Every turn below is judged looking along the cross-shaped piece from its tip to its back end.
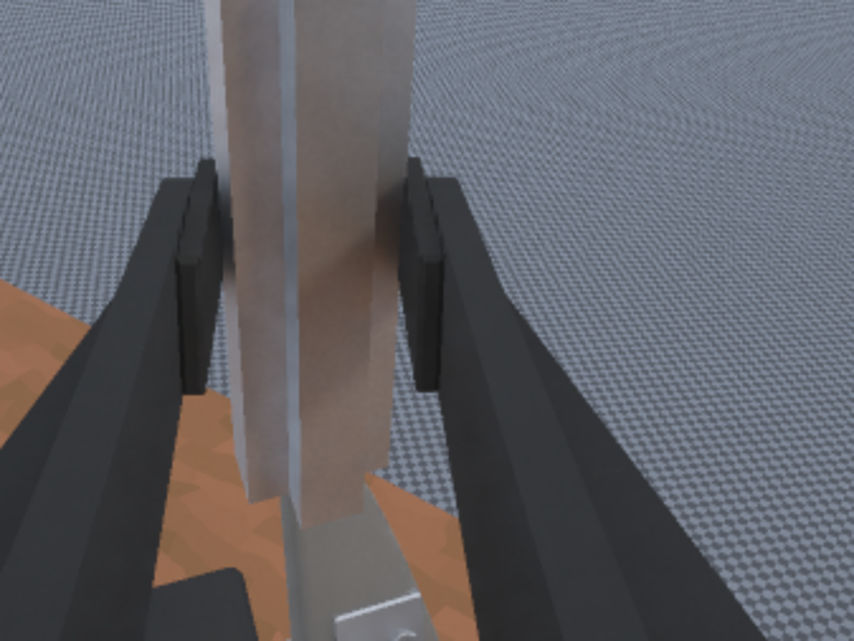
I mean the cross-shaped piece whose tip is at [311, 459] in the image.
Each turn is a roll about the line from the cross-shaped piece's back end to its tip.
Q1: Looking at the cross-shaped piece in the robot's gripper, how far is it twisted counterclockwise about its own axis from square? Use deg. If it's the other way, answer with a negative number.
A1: -16.2
